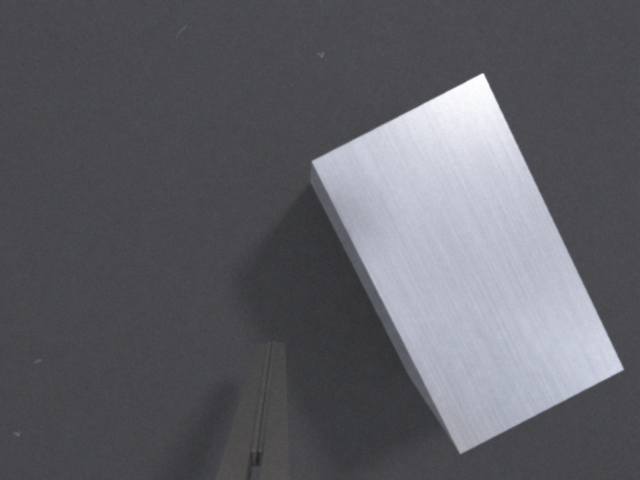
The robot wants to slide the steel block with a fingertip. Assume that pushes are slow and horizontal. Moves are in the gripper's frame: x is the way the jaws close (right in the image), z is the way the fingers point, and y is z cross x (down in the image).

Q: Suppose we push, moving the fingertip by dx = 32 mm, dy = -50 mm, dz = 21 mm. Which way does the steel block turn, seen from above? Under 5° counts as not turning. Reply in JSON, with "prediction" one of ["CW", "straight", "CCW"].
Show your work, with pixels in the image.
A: The push goes from (271, 348) to (380, 171).
In the image, it goes mostly up.
The center of mass is at (438, 258). Projected to the push's height, it's at (443, 259).
The push's line passes left of the center of mass.
Pushing up, left of the center of mass, turns it clockwise.
Answer: {"prediction": "CW"}

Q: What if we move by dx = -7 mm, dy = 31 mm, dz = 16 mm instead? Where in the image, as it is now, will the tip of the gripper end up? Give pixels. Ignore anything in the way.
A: (259, 383)

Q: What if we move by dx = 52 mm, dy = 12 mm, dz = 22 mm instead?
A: (420, 336)

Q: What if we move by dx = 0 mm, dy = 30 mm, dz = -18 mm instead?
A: (268, 469)
